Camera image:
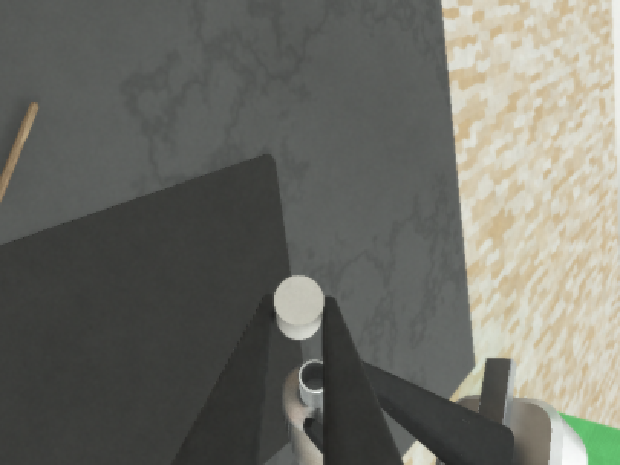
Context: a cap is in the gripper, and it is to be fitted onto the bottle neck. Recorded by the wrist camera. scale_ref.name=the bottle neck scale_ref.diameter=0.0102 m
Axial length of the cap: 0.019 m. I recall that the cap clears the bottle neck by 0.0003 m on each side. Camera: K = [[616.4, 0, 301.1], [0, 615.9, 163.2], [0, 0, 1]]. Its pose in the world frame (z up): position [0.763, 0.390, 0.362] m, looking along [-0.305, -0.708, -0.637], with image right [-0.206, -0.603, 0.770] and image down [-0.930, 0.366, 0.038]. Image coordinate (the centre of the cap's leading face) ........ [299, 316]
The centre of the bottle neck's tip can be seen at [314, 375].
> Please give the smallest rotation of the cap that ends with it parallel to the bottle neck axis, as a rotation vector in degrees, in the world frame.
[0, 7, -6]
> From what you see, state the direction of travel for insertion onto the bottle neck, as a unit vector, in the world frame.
[-0.81, -0.38, -0.45]
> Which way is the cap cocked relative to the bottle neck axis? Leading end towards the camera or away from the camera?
Away
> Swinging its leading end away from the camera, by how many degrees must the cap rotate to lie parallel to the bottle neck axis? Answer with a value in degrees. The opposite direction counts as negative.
-9
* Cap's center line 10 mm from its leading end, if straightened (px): [297, 303]
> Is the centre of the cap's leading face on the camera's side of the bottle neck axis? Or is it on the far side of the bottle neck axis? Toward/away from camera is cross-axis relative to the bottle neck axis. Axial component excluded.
Far side
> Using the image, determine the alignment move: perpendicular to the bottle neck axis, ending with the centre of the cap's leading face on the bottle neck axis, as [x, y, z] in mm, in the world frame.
[-11.0, 10.3, 11.2]
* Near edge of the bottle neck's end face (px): [316, 393]
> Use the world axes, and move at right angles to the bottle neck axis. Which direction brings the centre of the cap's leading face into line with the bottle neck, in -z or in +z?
+z
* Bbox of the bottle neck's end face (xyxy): [297, 359, 331, 393]
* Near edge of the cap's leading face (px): [301, 339]
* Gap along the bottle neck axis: 0.1 cm
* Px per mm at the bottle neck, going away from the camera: 3.4
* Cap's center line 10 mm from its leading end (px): [298, 308]
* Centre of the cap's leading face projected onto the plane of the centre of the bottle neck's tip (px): [299, 318]
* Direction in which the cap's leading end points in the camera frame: [0.00, 0.47, 0.88]
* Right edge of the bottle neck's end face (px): [331, 373]
